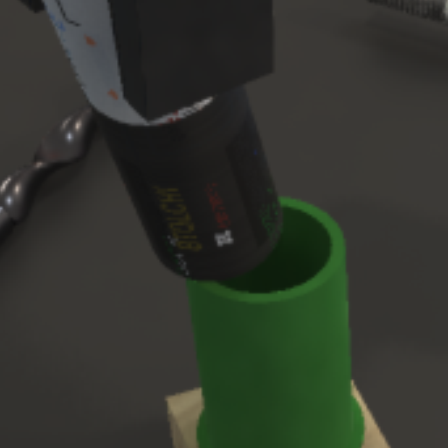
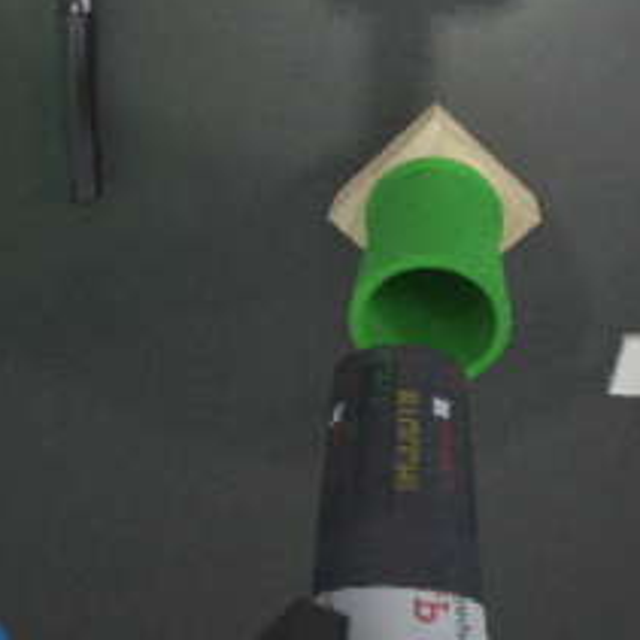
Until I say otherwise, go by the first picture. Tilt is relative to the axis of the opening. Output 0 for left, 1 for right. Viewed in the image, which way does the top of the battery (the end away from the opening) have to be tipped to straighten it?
1

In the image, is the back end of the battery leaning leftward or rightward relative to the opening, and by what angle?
Leftward, 8°

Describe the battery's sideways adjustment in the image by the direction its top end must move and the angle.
Right, 8°

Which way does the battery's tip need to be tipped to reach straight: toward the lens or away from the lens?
Toward the lens, by 15°.

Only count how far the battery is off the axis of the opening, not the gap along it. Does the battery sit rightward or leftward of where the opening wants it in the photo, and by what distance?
Leftward, 7.0 mm

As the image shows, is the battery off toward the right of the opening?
No

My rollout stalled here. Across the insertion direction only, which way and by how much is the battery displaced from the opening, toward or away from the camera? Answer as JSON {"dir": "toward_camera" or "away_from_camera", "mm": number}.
{"dir": "toward_camera", "mm": 3.3}
